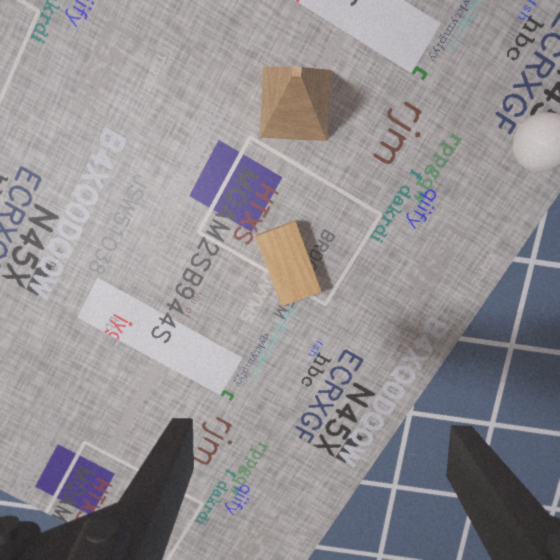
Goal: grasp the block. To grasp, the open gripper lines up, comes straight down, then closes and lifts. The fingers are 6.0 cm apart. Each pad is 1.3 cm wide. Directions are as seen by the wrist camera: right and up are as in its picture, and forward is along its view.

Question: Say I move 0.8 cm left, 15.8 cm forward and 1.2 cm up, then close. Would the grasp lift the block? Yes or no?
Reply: No
